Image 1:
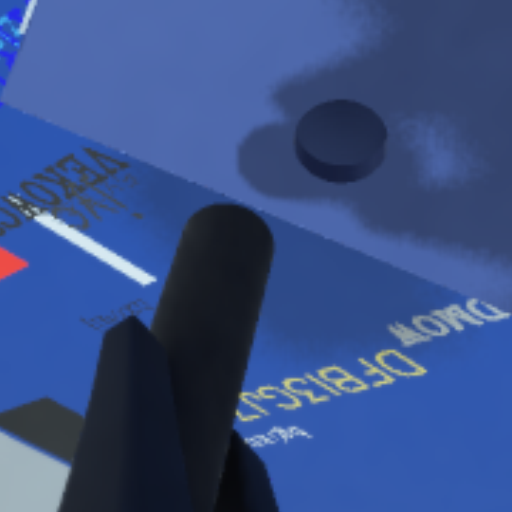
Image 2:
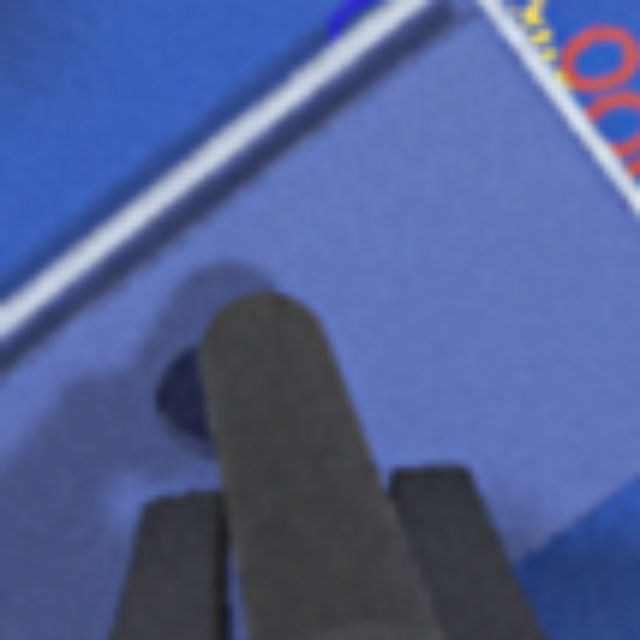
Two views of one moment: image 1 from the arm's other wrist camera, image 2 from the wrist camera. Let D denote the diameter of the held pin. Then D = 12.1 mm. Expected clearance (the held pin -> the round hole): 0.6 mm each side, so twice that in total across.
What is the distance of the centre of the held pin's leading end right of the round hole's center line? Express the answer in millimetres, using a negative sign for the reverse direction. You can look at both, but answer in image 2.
4.3
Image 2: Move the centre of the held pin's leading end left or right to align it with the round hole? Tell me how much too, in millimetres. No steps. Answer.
Left, 4.3 mm
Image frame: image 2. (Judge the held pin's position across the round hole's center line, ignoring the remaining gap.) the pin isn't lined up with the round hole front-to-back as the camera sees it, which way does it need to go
back, away from the camera
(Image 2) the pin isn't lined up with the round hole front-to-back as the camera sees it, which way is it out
forward, toward the camera
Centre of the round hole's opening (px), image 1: (341, 142)
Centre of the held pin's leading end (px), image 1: (227, 244)
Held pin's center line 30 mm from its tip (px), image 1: (188, 379)
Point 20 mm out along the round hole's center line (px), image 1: (336, 220)
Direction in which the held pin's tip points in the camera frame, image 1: [0.14, -0.57, 0.81]
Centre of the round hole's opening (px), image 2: (219, 401)
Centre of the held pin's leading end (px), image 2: (264, 354)
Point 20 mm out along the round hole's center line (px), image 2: (216, 472)
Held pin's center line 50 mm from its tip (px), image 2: (323, 567)
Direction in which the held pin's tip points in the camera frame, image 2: [-0.13, -0.33, 0.93]
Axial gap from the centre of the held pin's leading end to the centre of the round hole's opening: 23.7 mm
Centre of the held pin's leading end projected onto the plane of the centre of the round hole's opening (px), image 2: (263, 280)
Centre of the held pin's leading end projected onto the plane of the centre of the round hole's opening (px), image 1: (243, 150)
